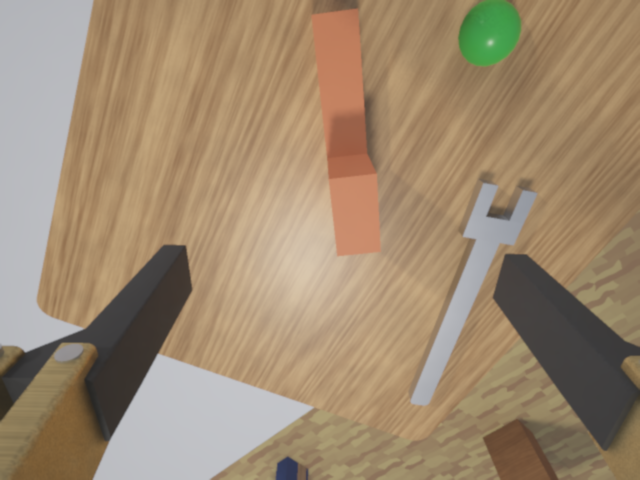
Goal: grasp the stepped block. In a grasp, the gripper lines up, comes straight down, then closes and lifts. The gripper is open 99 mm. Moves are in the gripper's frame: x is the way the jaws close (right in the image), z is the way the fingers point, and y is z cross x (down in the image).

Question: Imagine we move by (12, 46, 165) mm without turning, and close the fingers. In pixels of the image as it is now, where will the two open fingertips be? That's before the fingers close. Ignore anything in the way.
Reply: (279, 210) and (407, 214)

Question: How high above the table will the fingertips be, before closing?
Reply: 20 mm

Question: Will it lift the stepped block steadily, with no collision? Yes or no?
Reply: Yes
